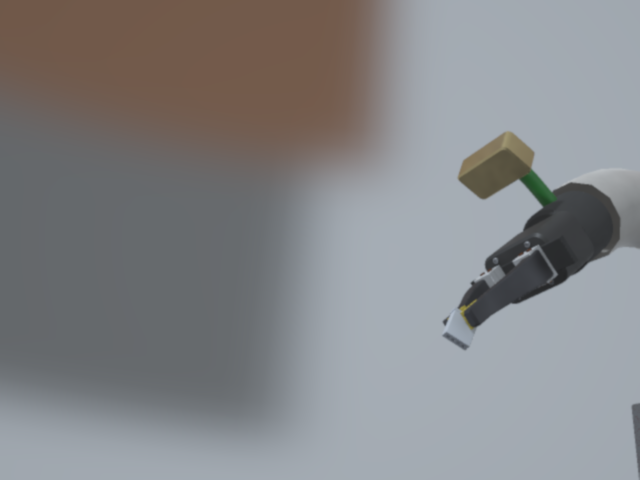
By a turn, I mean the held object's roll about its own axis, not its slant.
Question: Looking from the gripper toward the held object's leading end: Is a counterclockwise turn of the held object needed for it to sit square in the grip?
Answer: yes
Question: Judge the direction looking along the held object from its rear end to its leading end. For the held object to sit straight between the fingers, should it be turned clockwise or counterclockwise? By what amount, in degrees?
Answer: counterclockwise, 15°
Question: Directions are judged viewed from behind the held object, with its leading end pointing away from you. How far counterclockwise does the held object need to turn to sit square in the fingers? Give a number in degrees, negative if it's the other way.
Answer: +15
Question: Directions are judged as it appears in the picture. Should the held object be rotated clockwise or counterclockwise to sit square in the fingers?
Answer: clockwise
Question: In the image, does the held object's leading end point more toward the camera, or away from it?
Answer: toward
